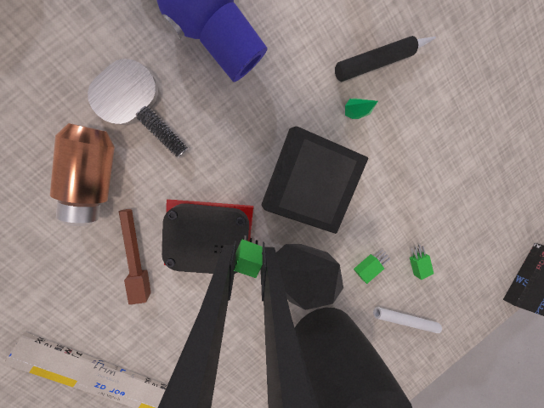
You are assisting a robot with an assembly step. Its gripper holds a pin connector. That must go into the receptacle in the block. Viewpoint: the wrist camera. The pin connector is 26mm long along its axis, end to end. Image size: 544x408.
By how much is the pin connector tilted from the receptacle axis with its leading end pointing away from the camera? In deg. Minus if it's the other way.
-8
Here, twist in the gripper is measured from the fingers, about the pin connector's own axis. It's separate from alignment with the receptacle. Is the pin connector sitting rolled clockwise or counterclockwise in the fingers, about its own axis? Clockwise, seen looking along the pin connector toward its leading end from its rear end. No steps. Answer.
Clockwise
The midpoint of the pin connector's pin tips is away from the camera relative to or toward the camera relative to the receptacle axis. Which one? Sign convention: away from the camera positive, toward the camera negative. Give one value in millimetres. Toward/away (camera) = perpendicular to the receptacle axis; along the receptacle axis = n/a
-13
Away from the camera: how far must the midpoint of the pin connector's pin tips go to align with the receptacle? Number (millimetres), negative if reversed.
13
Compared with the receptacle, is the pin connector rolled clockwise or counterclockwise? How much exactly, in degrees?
Clockwise, 17°
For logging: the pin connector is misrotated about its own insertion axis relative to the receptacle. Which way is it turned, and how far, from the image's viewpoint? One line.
clockwise 17 degrees
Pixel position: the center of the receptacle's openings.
[221, 249]
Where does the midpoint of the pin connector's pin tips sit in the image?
[249, 241]
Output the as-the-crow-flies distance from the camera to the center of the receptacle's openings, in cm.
15.6 cm
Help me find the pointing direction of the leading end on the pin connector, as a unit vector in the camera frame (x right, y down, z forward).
[-0.05, -0.33, 0.94]
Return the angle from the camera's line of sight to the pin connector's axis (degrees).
28°
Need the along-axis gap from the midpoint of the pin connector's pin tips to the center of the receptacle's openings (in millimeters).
12 mm
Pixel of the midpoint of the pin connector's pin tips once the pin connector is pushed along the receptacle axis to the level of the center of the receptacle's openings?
[249, 234]
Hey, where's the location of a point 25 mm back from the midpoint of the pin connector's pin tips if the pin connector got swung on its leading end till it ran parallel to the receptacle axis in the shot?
[249, 259]
